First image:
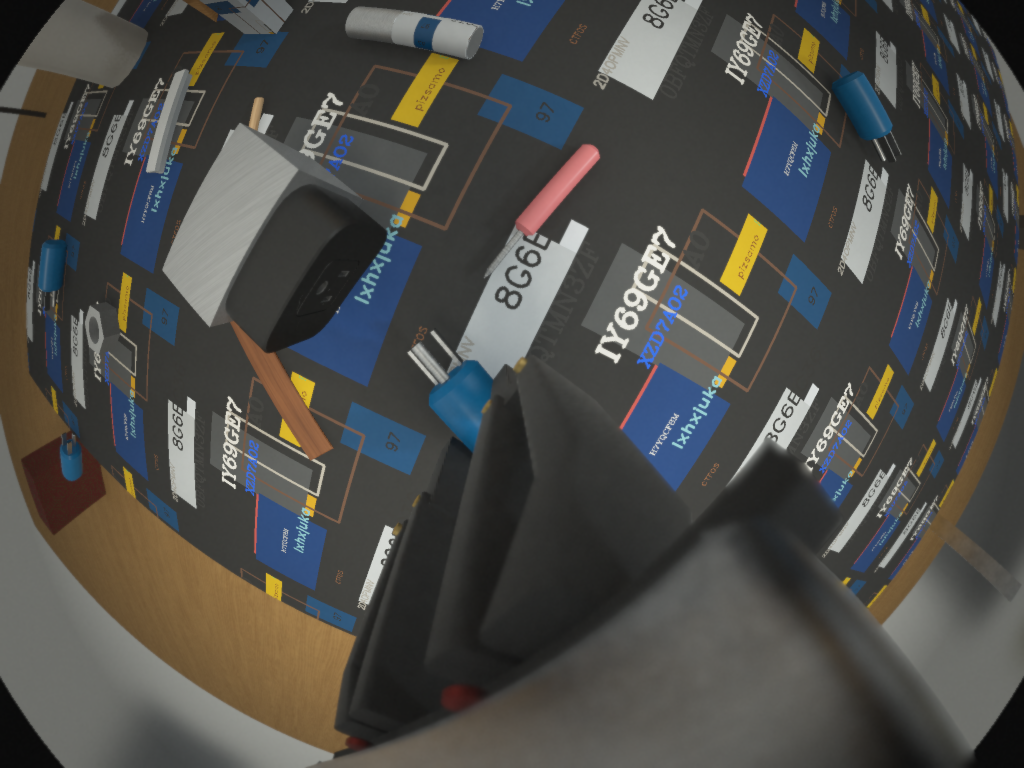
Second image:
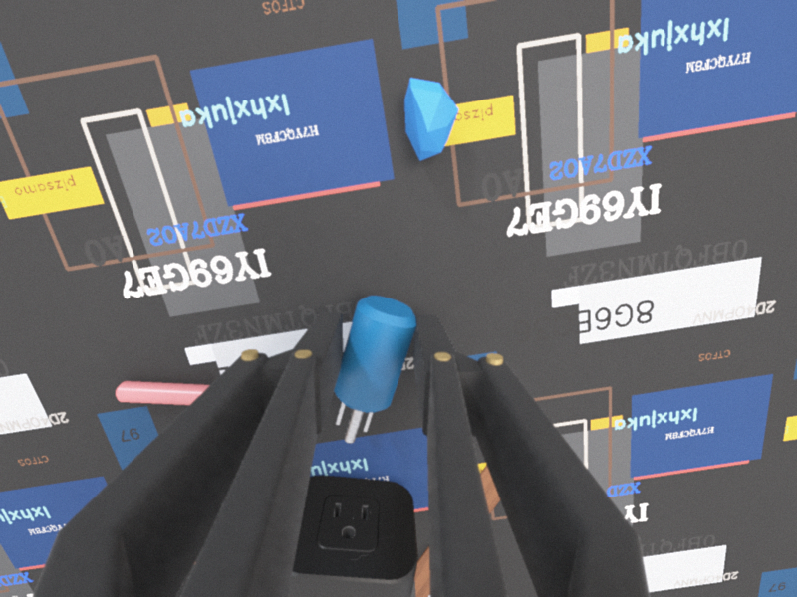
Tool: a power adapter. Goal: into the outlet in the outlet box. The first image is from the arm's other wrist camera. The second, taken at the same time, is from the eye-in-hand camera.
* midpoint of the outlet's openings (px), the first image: (329,287)
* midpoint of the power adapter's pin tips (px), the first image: (418,341)
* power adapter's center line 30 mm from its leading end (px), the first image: (467,398)
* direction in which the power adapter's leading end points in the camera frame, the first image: [-0.62, -0.75, -0.24]
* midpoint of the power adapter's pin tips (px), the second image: (350,431)
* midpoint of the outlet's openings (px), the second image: (349,520)
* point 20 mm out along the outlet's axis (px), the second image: (354,484)
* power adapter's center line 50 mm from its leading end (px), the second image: (382,330)
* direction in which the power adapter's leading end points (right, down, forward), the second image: [-0.29, 0.92, 0.26]
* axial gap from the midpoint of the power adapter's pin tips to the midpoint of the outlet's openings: 40.7 mm
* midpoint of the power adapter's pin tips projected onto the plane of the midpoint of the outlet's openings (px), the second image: (342,504)
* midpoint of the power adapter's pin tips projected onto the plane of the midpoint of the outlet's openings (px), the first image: (344,277)
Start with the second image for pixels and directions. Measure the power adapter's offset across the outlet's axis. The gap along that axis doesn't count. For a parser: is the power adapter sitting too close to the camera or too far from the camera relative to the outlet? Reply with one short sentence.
It is too far from the camera.
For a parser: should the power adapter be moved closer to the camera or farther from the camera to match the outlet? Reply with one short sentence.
It should be moved closer to the camera.
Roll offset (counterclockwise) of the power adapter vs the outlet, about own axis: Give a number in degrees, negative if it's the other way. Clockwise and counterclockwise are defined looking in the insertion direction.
-1
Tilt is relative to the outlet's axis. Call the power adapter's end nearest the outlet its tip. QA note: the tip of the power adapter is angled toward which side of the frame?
Left
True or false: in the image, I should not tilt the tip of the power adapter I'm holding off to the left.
True
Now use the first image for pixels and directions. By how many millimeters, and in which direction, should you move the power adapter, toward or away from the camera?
6.7 mm toward the camera
